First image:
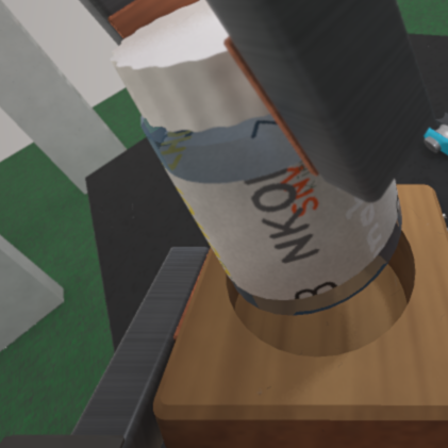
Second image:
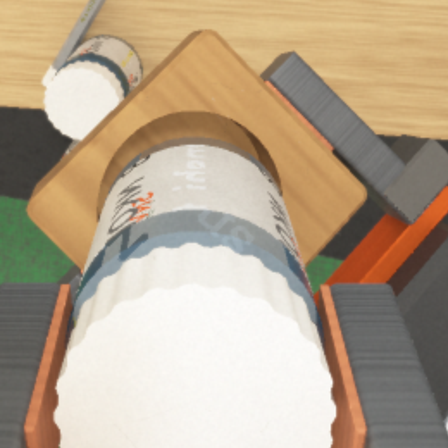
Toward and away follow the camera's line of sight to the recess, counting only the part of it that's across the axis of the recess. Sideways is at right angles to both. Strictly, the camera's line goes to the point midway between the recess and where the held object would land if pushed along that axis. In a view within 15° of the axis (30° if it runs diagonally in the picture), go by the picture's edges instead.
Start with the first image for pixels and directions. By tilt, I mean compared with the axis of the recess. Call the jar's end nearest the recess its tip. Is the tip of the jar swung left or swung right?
It's swung right.
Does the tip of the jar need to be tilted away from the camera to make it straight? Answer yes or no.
no
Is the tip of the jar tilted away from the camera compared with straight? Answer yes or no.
yes
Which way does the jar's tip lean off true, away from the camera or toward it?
Away
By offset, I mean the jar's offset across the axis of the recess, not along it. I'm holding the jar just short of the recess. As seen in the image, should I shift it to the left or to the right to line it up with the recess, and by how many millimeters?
To the right, 1.7 mm
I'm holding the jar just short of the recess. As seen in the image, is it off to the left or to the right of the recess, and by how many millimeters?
To the left, 1.7 mm
